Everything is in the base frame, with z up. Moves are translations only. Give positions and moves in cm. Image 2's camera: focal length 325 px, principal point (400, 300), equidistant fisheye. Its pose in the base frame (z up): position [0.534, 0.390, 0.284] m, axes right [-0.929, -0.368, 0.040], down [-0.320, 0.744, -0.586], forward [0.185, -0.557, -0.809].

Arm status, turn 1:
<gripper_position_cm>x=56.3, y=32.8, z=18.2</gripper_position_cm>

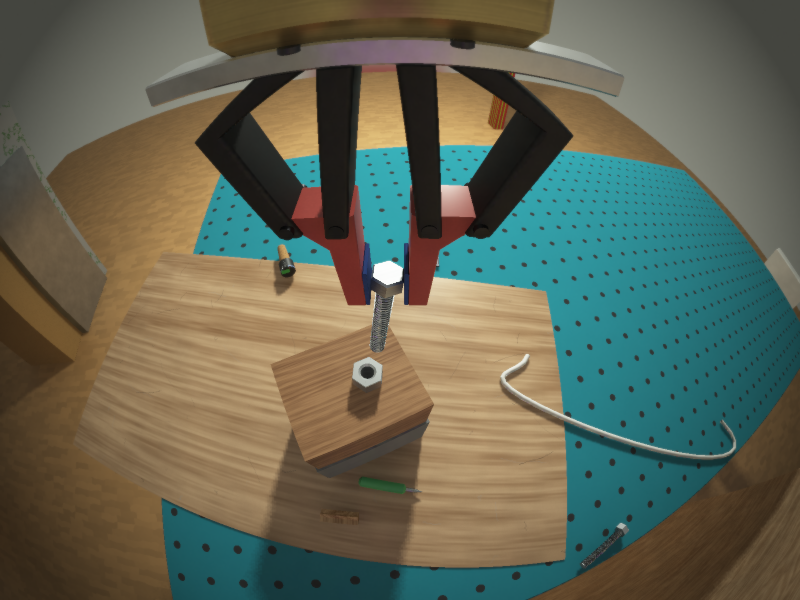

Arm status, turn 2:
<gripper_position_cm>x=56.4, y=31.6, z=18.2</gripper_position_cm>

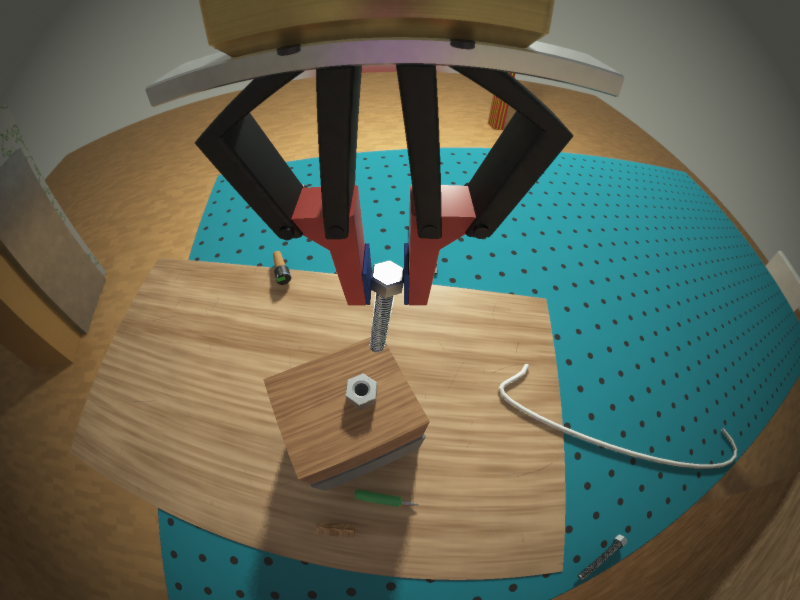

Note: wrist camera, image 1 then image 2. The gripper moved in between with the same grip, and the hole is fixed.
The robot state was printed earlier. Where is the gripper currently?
x=56.4, y=31.6, z=18.2

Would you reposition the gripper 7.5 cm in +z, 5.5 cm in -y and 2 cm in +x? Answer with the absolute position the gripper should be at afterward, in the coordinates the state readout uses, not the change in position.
x=58.4, y=26.1, z=25.7
